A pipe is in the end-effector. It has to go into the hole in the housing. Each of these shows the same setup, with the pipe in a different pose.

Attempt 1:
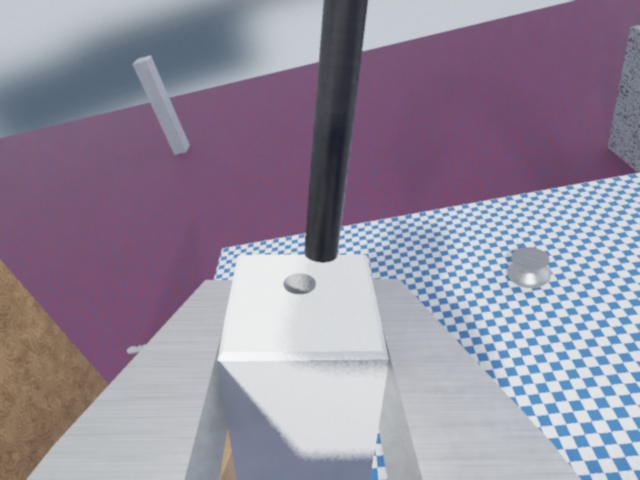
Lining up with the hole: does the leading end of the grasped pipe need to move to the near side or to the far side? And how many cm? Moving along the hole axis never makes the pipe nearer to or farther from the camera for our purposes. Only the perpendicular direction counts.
near side, 0.01 cm

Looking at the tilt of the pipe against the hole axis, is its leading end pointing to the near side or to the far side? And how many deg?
near side, 5°
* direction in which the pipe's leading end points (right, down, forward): [-0.07, 0.88, 0.48]

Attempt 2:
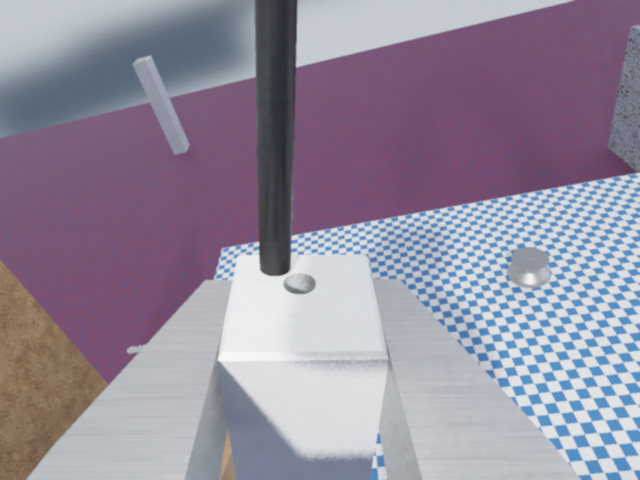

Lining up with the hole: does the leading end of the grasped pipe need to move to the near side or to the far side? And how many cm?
near side, 0.37 cm

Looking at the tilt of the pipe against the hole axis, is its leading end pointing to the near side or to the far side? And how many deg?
near side, 3°
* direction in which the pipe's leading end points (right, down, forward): [-0.04, 0.86, 0.51]

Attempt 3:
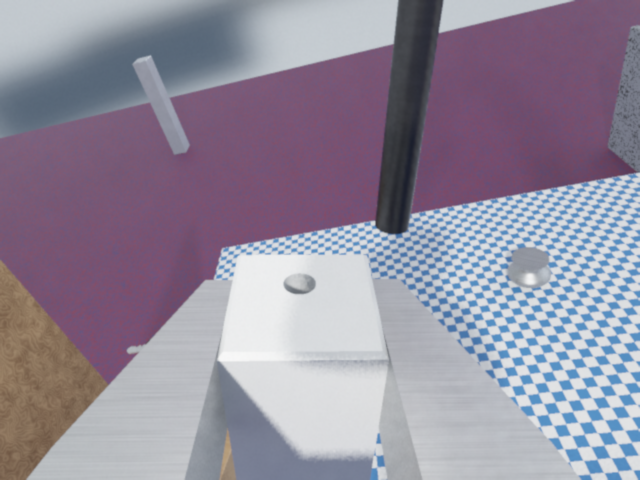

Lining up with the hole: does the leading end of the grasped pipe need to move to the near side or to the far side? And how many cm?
near side, 0.57 cm

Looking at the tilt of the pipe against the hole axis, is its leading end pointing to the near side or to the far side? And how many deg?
0°
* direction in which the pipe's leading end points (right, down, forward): [0.00, 0.83, 0.55]

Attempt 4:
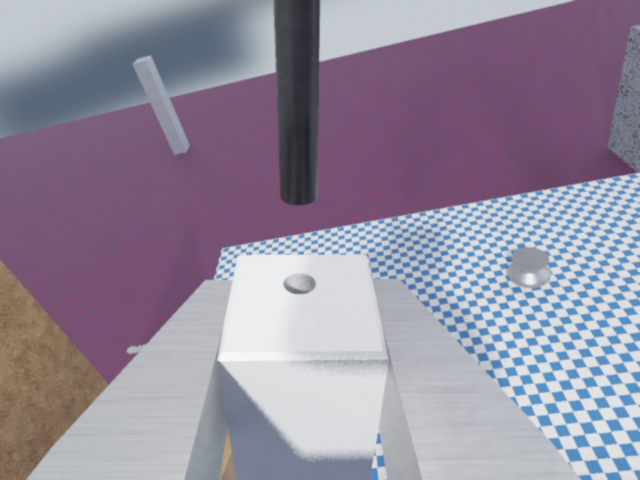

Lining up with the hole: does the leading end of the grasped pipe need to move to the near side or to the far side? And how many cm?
0.00 cm

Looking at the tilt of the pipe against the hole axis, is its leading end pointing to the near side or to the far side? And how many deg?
0°
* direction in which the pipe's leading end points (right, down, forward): [0.00, 0.83, 0.55]

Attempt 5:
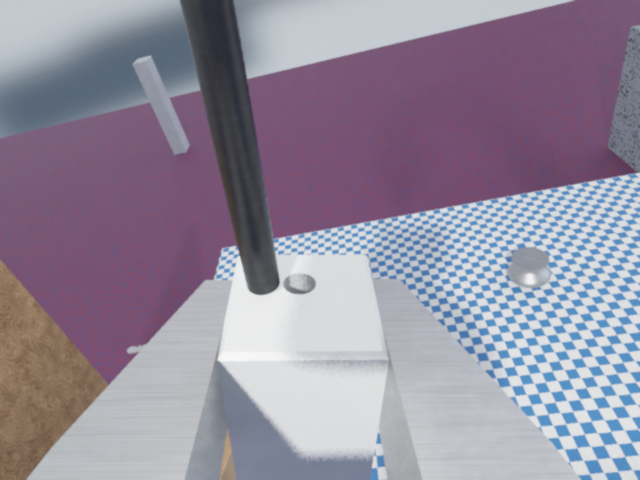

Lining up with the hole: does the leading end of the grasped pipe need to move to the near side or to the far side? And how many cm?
far side, 0.25 cm

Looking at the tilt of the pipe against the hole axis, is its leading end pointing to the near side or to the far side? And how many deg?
far side, 6°
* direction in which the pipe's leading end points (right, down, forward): [0.07, 0.77, 0.64]

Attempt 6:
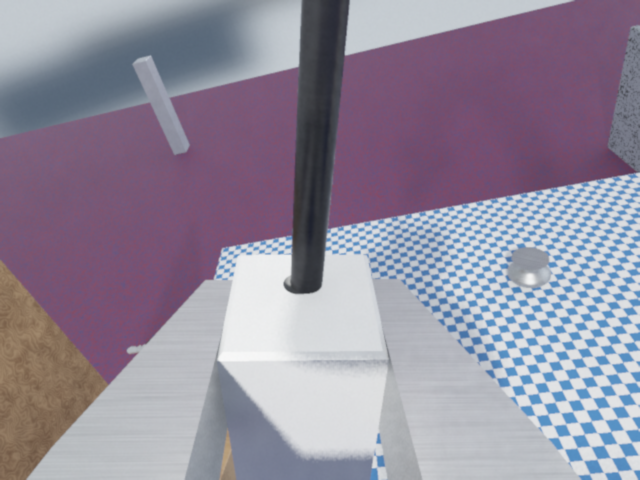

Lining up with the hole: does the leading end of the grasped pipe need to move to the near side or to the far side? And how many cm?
far side, 0.01 cm

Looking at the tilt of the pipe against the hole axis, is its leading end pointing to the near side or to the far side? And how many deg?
far side, 2°
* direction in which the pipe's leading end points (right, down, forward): [-0.05, 0.81, 0.58]

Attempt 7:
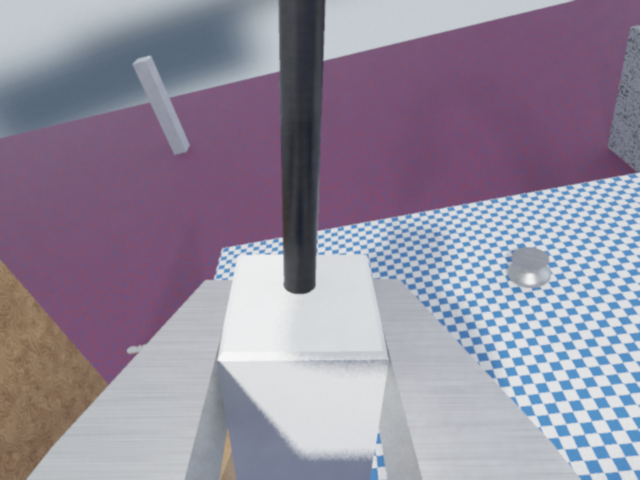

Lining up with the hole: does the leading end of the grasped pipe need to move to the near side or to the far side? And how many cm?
0.00 cm

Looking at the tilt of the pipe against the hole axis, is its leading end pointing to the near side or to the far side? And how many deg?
far side, 1°
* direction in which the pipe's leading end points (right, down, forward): [-0.02, 0.83, 0.56]

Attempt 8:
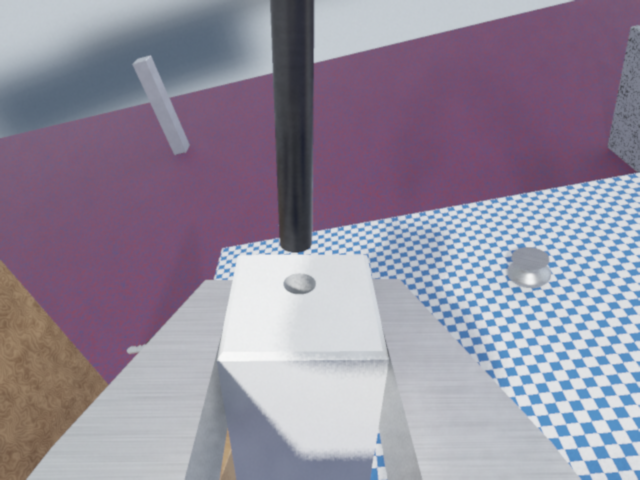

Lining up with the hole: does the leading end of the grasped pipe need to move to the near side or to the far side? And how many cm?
near side, 0.36 cm

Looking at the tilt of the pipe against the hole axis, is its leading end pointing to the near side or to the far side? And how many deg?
0°
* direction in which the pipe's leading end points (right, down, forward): [0.00, 0.83, 0.55]
